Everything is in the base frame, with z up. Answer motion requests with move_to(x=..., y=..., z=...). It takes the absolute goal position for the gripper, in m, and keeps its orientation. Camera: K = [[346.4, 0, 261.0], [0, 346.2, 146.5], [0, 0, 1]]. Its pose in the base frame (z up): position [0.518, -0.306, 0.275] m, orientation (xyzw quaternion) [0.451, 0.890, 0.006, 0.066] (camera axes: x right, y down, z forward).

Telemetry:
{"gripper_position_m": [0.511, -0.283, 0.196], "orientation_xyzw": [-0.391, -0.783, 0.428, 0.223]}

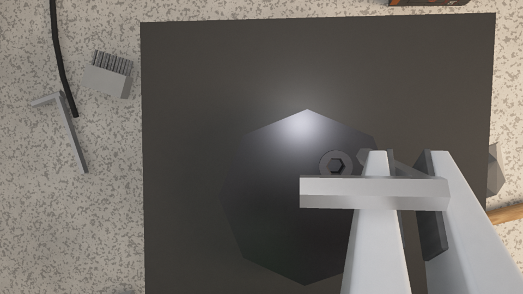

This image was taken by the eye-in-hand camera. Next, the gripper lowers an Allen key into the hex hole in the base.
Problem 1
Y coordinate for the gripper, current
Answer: -0.283 m
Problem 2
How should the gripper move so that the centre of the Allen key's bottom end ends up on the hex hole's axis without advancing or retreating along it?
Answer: move_to(x=0.521, y=-0.286, z=0.196)
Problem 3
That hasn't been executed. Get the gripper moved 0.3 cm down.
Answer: move_to(x=0.511, y=-0.283, z=0.193)
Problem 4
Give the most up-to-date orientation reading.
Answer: [-0.391, -0.783, 0.428, 0.223]
